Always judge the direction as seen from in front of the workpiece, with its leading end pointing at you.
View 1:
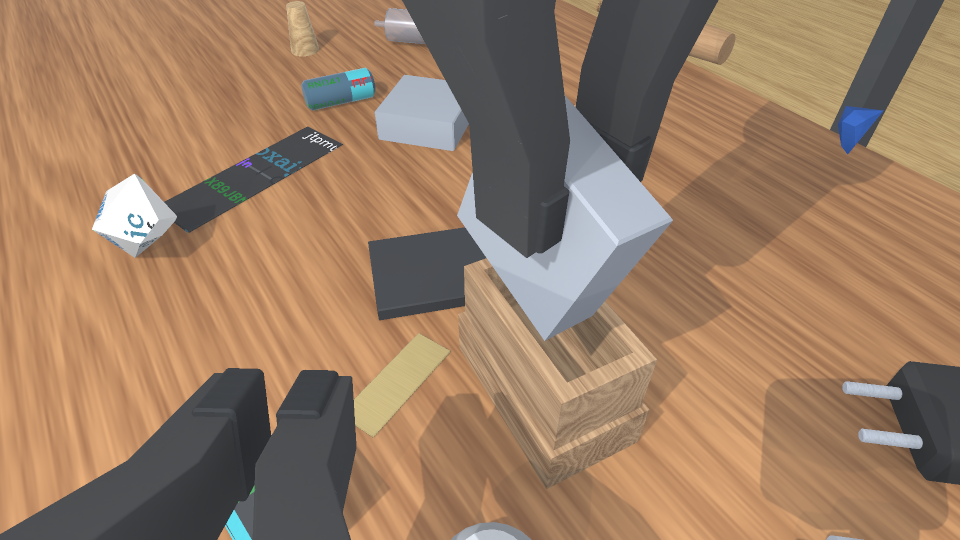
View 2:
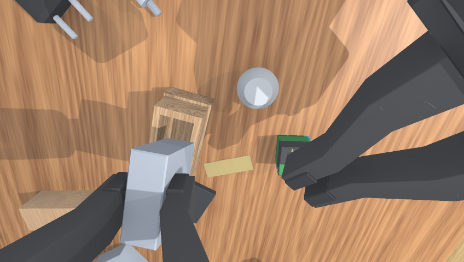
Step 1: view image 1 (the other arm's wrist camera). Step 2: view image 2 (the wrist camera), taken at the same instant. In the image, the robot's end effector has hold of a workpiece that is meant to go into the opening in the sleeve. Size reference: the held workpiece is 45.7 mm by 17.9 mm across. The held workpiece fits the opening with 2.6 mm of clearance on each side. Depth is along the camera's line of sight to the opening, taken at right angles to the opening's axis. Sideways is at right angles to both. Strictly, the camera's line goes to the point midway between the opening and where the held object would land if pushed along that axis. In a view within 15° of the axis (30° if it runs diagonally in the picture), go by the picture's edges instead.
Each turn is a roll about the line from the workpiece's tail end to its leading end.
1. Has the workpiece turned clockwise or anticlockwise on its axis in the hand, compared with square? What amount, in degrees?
anticlockwise, 8°
